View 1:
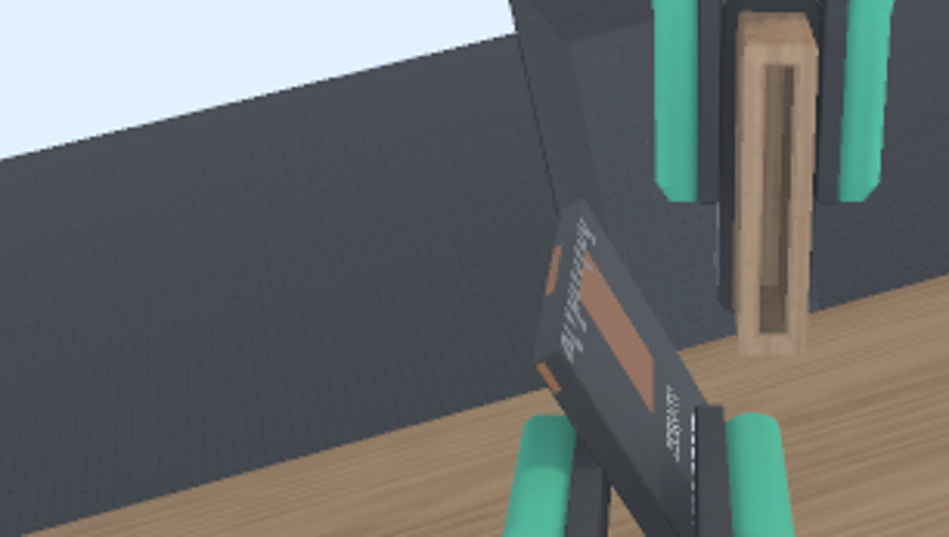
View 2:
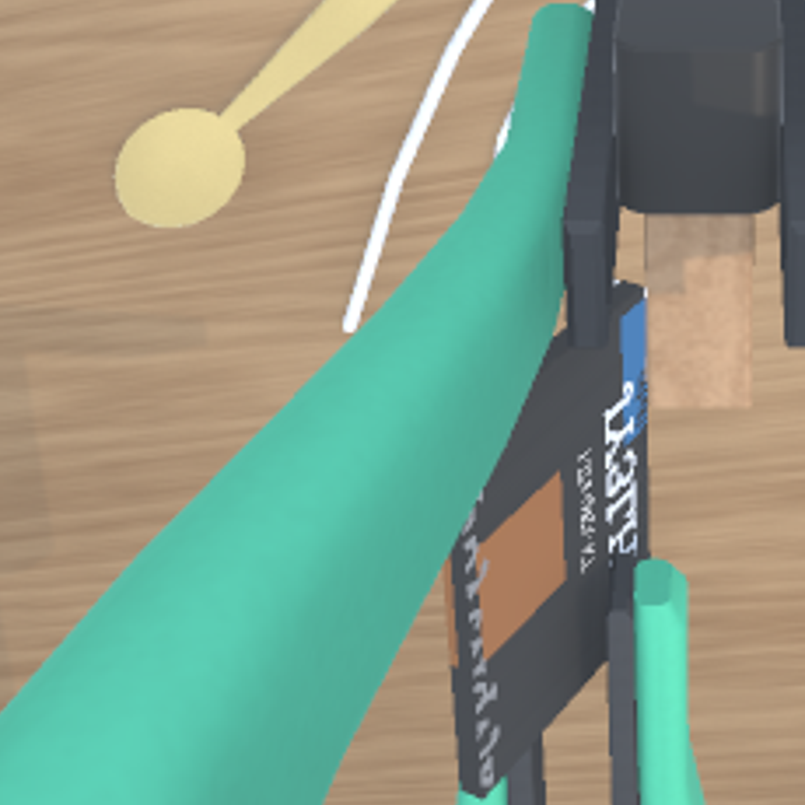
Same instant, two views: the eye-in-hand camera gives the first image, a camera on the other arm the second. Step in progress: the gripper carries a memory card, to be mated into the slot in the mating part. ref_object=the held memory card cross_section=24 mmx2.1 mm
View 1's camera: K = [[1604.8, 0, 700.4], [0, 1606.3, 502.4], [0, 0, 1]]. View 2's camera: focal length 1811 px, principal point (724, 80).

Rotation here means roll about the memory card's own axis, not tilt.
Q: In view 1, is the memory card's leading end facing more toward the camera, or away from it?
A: Away
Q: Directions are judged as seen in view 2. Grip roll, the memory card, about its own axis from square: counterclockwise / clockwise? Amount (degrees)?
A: Clockwise, 29°
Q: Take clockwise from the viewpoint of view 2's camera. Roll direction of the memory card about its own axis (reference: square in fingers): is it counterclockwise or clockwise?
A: Clockwise
